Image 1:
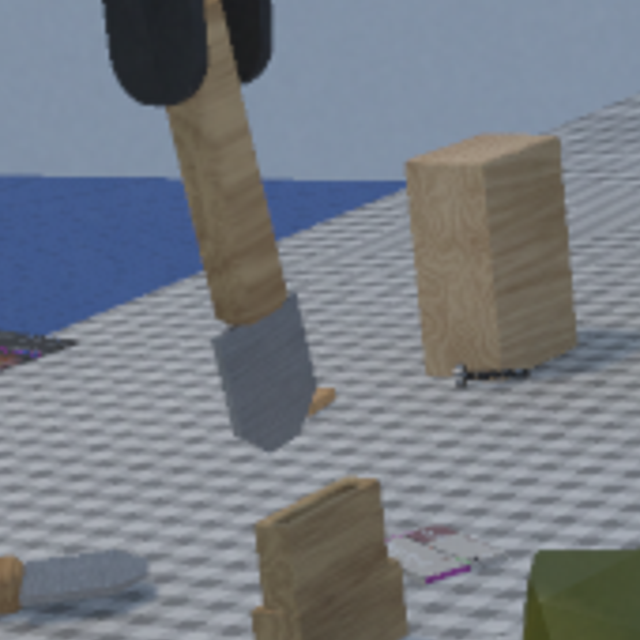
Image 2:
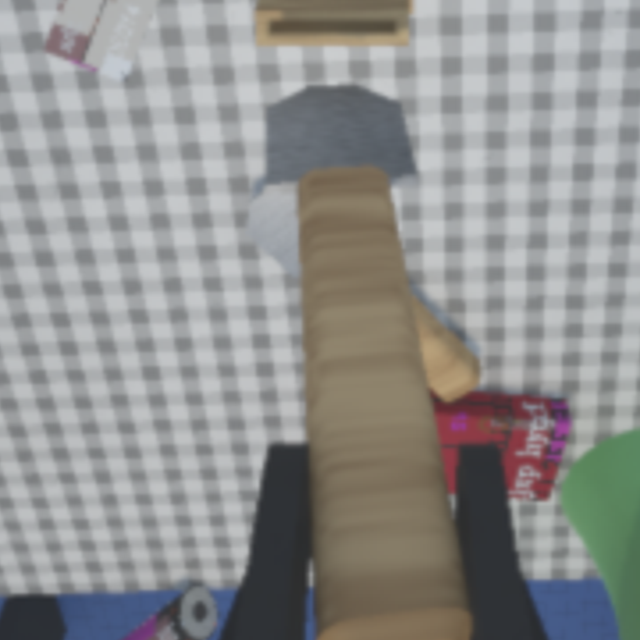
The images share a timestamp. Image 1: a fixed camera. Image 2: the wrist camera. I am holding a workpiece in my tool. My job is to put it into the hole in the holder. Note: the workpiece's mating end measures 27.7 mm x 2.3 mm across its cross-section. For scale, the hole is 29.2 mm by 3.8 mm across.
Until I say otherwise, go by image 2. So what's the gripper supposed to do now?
Tilt the workpiece's rear end 7° left, pivoting on its tip. Move the workpiece 1 mm left and 7 mm toward the camera. Then slide it straight in.

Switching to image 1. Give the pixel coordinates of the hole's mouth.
(318, 501)

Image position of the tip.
(284, 443)

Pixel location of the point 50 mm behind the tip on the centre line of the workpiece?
(234, 230)

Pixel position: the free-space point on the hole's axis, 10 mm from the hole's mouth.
(313, 457)

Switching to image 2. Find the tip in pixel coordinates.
(331, 86)

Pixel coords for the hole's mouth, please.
(332, 28)

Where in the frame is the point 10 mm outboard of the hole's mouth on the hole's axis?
(329, 51)

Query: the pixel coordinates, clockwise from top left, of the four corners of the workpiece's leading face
(307, 85), (355, 83), (354, 88), (307, 90)

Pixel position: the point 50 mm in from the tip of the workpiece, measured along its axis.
(352, 270)

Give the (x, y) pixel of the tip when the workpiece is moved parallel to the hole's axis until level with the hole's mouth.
(334, 56)

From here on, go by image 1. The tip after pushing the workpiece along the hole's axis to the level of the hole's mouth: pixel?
(290, 498)
